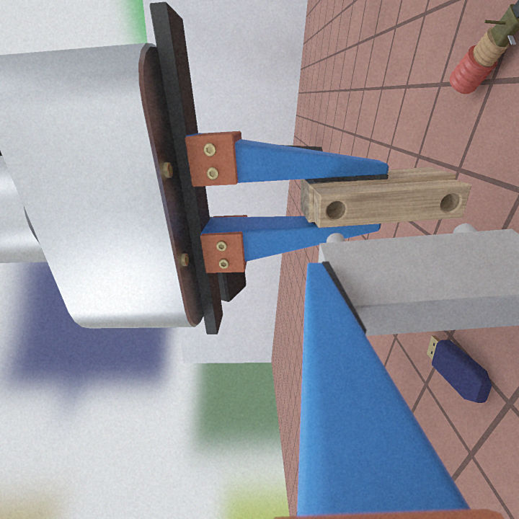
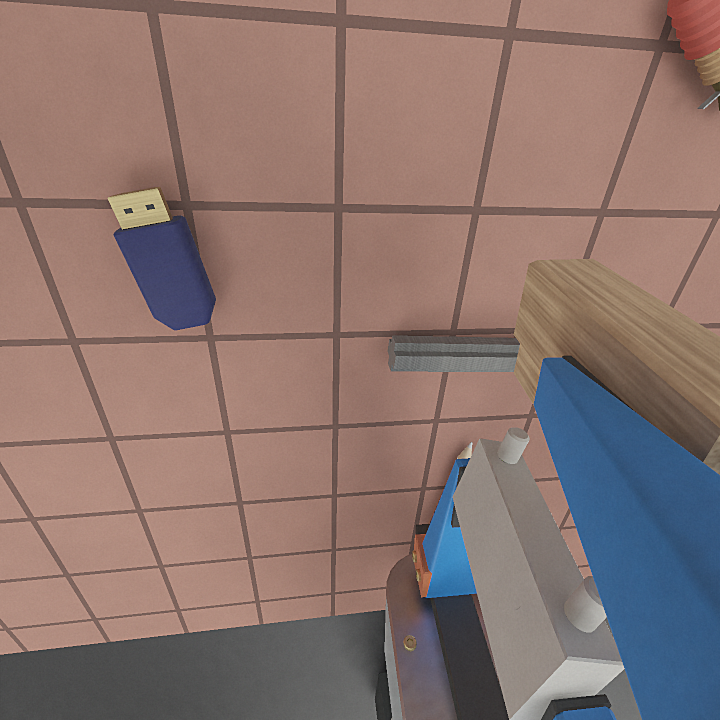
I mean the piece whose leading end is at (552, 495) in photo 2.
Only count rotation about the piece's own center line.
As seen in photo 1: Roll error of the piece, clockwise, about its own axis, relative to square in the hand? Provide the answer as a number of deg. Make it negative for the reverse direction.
-4
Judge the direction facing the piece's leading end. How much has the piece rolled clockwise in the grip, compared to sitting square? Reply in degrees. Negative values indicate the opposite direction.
4
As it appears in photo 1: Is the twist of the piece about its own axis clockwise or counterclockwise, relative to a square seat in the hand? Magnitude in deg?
counterclockwise, 4 degrees
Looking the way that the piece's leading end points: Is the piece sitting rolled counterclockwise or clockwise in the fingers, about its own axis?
counterclockwise
